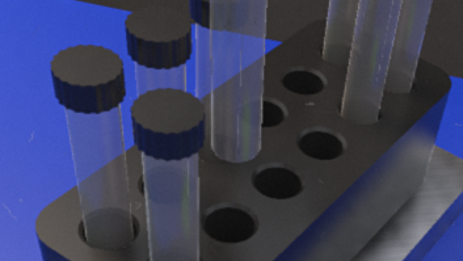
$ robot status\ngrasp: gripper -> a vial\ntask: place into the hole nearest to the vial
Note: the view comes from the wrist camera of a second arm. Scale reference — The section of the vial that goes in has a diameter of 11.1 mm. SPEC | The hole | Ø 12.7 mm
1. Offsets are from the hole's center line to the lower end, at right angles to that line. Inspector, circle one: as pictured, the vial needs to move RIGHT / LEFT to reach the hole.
Left
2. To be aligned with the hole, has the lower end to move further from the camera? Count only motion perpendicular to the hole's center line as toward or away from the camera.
No
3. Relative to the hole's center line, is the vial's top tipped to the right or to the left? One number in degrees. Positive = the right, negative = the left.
-1
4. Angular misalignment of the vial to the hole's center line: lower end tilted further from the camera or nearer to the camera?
Nearer
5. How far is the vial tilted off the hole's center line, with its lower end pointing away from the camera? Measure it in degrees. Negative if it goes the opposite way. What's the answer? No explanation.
-6
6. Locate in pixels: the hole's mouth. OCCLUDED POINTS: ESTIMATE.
(230,222)
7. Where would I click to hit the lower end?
(235,149)
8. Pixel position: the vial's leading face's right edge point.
(257,150)
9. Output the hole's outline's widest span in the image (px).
51 px
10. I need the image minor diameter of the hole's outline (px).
36 px
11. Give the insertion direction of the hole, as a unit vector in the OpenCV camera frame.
[-0.14, 0.63, 0.77]
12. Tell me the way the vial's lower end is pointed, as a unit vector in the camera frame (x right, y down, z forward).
[-0.11, 0.70, 0.70]
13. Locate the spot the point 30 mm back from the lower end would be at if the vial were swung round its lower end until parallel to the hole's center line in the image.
(240,34)
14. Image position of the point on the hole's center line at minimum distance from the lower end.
(232,152)
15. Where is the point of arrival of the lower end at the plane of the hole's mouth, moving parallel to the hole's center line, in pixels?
(233,219)
